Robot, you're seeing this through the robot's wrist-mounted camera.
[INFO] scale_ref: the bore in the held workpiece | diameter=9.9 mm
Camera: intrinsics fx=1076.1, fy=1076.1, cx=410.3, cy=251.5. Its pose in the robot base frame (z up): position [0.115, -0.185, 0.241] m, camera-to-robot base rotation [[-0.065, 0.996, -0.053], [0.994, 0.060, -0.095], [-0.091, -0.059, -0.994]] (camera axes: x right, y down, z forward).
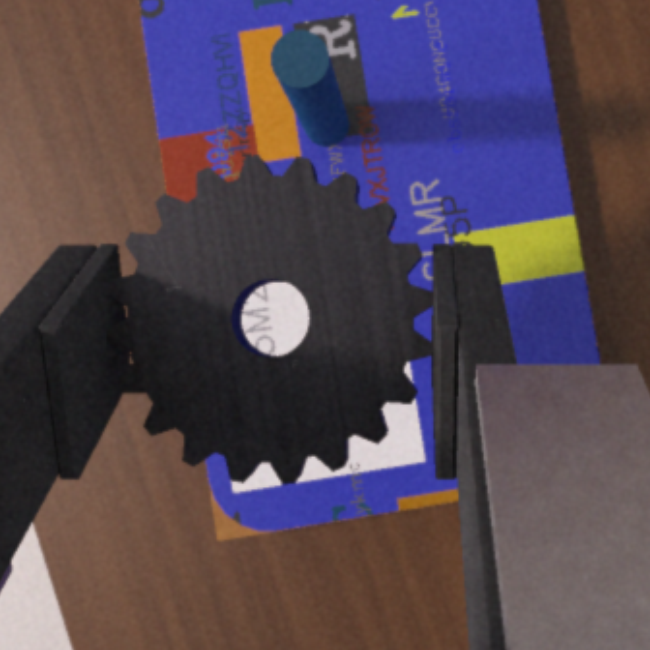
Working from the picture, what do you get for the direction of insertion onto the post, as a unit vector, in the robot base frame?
[0.02, -0.09, -1.00]
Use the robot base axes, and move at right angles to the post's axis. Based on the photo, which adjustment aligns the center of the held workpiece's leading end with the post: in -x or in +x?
-x
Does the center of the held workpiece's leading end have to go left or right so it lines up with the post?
right
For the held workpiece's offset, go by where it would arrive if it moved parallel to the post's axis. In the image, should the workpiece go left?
No
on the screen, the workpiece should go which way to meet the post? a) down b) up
b
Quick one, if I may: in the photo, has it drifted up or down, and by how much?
Down, 37.7 mm
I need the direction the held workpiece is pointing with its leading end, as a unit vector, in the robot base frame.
[0.02, -0.09, -1.00]
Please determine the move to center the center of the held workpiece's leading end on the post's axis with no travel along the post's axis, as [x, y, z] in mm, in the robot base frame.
[-37.7, -0.7, -0.7]
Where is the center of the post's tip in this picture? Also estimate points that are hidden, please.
(299, 58)
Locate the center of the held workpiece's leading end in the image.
(278, 318)
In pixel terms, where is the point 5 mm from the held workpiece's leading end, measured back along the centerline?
(273, 318)
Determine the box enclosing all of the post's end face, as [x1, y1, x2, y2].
[270, 29, 329, 87]
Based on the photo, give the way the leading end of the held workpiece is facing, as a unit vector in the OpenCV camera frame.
[0.00, 0.07, 1.00]
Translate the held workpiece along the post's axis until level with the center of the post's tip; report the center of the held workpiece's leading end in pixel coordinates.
(285, 319)
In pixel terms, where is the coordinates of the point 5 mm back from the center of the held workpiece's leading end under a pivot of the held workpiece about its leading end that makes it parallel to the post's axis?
(273, 318)
